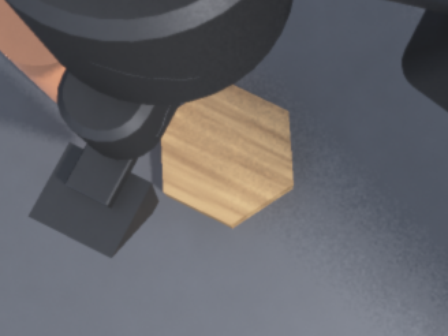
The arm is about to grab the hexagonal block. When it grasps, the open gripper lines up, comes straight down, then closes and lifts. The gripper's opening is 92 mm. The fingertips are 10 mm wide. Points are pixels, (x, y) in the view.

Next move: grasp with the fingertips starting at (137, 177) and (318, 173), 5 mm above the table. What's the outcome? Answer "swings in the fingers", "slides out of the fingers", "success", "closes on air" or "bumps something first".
success
